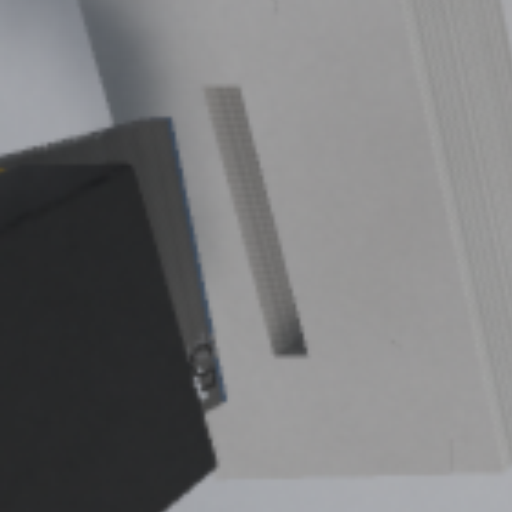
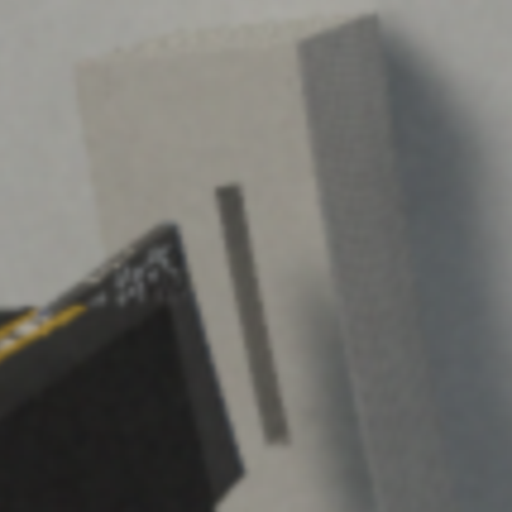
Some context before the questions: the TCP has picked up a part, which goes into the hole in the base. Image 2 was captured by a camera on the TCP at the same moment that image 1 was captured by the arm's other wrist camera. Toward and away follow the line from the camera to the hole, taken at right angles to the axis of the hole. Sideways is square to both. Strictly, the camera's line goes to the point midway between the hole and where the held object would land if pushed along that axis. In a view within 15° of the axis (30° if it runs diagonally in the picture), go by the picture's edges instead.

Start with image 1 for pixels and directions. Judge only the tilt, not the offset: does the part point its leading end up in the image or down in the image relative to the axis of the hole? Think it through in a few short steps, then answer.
Leading end at (188, 261)
10 mm back along its center line: (96, 298)
If it were straight, that would be at (97, 311)
The difference has a component of 12.0 px up in the image
At about 14.23 px/mm, that's 12.0 / 14.23 = 0.8 mm
Its back end leans asin(0.8 / 10) = 5° that way, so its leading end points down in the image
=> Down
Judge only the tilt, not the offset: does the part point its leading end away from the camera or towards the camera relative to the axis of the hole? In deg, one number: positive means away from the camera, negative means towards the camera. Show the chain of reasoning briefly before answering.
If it were straight, the part would be seen about 41° from end-on
It's seen about 38° from end-on
Its back end leans 41 - 38 = 3° towards the camera, so its leading end points away from the camera
=> 3
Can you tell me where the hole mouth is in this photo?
(257, 225)
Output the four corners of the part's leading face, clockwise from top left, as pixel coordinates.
(146, 117), (173, 116), (228, 400), (203, 401)
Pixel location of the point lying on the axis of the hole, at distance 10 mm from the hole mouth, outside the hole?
(177, 268)
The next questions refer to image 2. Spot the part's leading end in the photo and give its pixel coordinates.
(203, 351)
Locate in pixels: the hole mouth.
(252, 318)
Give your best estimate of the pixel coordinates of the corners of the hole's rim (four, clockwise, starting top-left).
(214, 186), (240, 184), (292, 446), (266, 446)
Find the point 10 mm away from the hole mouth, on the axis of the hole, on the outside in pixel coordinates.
(194, 356)
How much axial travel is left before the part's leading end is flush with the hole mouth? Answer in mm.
8.6 mm
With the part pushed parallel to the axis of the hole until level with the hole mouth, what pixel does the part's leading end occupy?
(252, 319)
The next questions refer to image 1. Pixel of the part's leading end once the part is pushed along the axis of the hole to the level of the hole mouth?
(256, 225)
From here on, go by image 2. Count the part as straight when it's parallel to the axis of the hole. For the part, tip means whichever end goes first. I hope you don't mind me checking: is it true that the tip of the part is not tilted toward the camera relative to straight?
No
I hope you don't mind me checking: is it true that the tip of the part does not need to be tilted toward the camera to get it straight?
Yes
